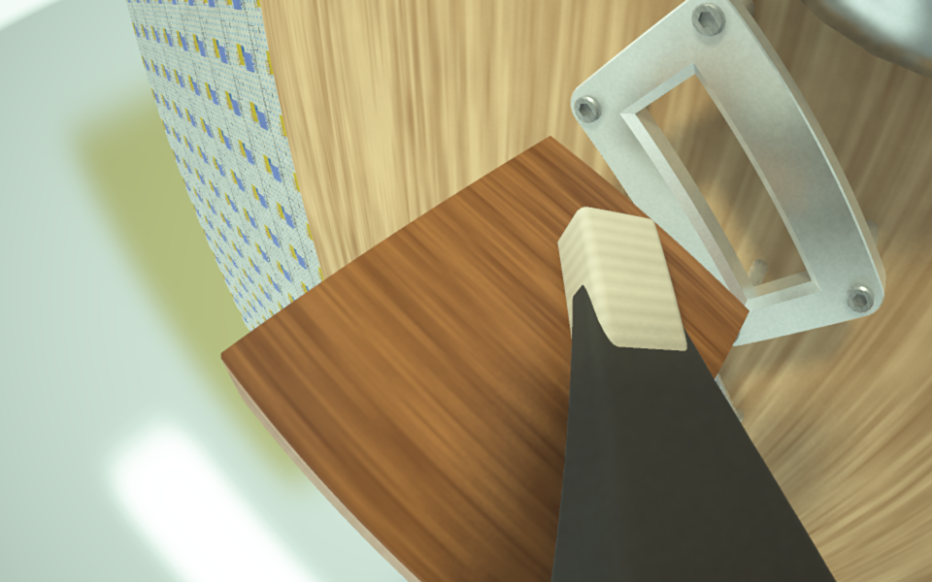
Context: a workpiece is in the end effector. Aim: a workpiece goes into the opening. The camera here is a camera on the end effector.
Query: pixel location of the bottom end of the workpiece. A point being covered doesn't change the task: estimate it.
(631, 245)
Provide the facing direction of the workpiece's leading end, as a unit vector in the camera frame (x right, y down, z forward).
[0.66, -0.54, 0.52]
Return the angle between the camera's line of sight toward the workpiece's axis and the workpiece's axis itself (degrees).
41
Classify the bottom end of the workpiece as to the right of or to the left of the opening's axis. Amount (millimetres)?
9 mm left
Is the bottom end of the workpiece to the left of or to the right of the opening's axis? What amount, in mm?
9 mm left
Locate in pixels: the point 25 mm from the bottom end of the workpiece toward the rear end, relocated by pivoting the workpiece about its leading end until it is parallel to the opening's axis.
(561, 318)
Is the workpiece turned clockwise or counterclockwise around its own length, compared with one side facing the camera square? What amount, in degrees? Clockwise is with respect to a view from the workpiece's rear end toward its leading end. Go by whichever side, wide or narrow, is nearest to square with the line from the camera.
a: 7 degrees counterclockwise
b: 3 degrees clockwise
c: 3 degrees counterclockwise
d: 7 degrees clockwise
c
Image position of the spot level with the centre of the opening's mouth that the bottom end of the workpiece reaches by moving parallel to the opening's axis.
(671, 200)
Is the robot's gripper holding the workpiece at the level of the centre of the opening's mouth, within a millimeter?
No
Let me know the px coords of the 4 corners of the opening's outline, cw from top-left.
(631, 116), (691, 75), (810, 285), (744, 304)
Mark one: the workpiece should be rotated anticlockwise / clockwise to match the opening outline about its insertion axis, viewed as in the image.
clockwise
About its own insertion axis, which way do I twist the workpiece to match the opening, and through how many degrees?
Clockwise, through 21 degrees.
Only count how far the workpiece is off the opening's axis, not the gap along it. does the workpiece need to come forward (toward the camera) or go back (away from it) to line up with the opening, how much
forward, 10 mm
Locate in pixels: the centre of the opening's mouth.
(725, 198)
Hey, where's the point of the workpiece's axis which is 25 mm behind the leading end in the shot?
(561, 318)
